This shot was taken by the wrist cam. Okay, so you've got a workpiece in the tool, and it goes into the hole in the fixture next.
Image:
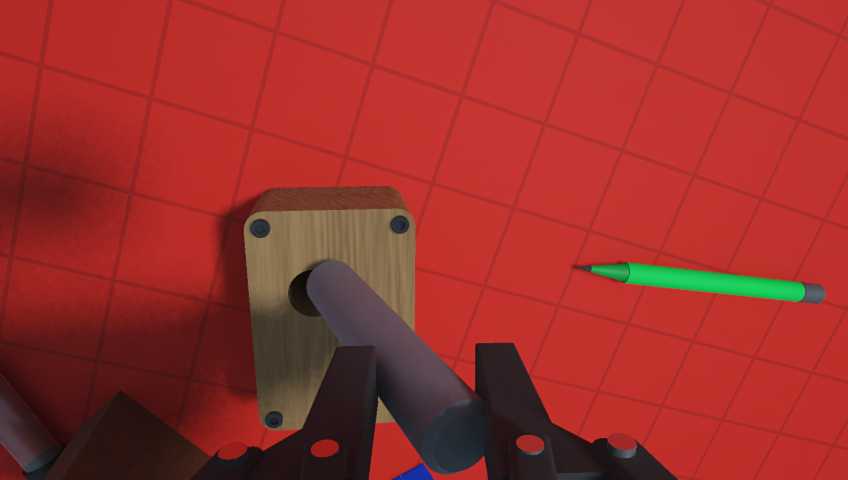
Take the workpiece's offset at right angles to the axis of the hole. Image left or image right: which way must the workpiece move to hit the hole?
Image left
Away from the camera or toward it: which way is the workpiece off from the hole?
toward
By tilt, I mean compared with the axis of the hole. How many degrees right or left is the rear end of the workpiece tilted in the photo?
16.6° right.
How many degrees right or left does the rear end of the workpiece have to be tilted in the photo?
16.6° left.
